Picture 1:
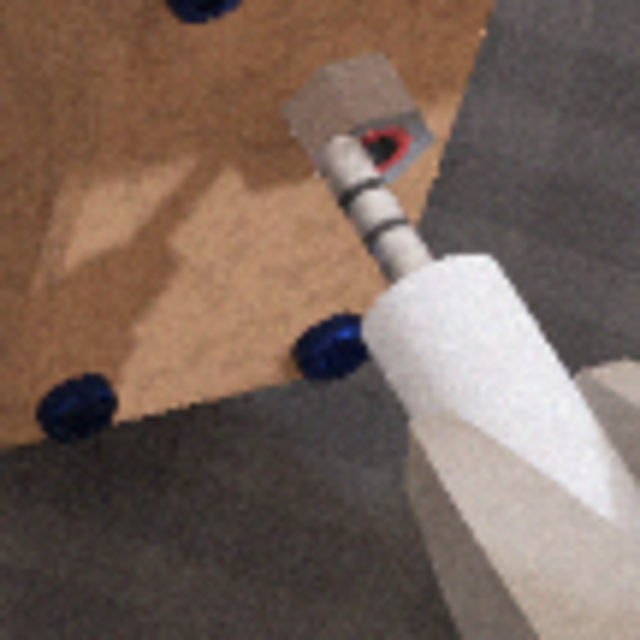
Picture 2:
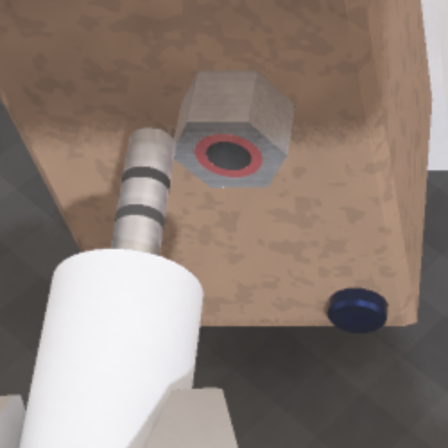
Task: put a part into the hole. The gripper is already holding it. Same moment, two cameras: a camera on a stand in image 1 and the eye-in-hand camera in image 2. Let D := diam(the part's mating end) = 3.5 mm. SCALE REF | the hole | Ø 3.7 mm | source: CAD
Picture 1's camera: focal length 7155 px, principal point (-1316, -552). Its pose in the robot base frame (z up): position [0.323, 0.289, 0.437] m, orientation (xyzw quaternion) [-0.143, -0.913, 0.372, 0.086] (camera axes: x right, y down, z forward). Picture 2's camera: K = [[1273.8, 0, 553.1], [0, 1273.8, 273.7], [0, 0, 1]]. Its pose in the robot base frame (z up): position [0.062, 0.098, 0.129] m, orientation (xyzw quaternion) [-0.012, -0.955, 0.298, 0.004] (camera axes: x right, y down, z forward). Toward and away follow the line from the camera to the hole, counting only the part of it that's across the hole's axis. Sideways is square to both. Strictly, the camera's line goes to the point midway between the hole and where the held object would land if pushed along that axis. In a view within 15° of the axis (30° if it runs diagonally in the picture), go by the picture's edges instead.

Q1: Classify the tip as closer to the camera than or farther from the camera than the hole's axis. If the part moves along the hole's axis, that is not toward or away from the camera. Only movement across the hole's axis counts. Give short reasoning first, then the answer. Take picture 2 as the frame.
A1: Picture 2: tip at (153, 137), hole at (228, 155)
Picture 1: tip at (332, 147), hole at (375, 153)
Let g be the gap along the axis, d the offset away from picture 2's camera, and s the offset to the right in picture 2
s ≈ -5.9 mm
In picture 2 it looks -0.3 mm out along the axis: 0.78 g + 0.62 d + 0.02 s = -0.3
In picture 1 it looks -2.3 mm across the axis (right is positive): -0.78 d + 0.63 s = -2.3
Solving: g = 1.2 mm, d = -1.8 mm
Answer: Closer

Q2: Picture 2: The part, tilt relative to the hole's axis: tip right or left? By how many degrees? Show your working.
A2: Tip at (153, 137)
20 mm back along its center line: (117, 361)
If it were straight, that would be at (102, 356)
The difference has a component of 15.4 px right
At about 15.08 px/mm, that's 15.4 / 15.08 = 1.0 mm
Its tail end leans asin(1.0 / 20) = 3° that way, so its tip points left
Answer: 3° left

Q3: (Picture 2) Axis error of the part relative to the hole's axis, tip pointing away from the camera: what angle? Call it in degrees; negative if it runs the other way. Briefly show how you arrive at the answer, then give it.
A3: If it were straight, the part would be seen about 51° from end-on
It's seen about 53° from end-on
Its tail end leans 53 - 51 = 2° farther from the camera, so its tip points closer to the camera
Answer: -2
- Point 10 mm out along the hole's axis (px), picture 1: (441, 260)
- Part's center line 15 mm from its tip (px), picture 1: (437, 314)
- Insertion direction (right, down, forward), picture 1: [-0.30, -0.69, 0.66]
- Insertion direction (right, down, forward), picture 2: [0.00, -0.82, 0.57]
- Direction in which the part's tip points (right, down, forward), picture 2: [-0.04, -0.84, 0.53]
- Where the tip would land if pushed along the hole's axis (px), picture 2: (156, 125)
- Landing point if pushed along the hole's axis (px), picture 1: (324, 133)
